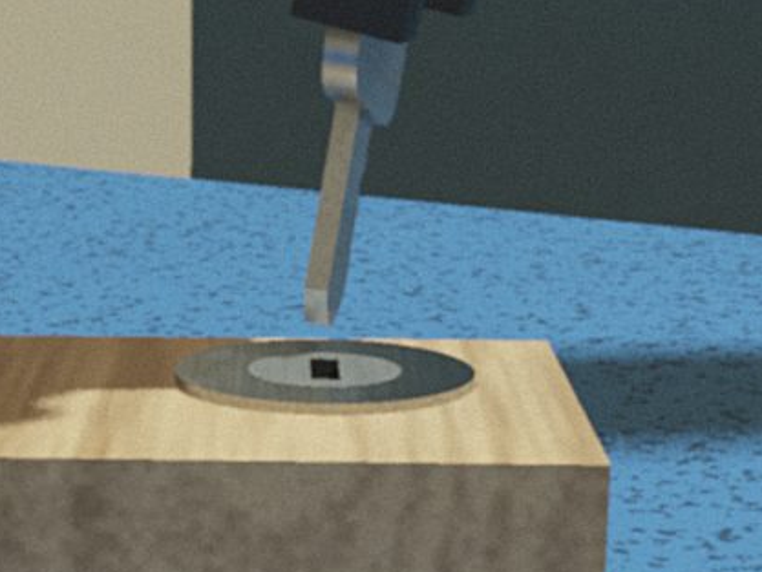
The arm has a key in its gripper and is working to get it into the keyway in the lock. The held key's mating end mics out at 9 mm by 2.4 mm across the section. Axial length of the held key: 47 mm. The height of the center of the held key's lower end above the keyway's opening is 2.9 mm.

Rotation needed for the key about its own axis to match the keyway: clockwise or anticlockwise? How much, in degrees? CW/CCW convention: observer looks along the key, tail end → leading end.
anticlockwise, 13°
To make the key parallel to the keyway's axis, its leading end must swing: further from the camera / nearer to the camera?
further
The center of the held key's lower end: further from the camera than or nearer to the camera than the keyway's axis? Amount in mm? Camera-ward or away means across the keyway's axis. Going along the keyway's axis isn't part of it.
further, 8 mm
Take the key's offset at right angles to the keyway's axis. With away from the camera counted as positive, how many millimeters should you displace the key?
-8 mm
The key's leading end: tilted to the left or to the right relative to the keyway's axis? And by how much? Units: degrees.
left, 9°
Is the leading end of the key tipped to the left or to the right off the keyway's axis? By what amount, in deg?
left, 9°
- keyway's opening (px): (324, 369)
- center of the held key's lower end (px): (318, 323)
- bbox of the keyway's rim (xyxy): [309, 358, 340, 380]
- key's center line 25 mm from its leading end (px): (361, 79)
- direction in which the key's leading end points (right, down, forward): [-0.17, 0.98, 0.00]
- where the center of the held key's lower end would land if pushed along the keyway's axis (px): (318, 351)
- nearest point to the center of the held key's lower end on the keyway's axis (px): (325, 340)
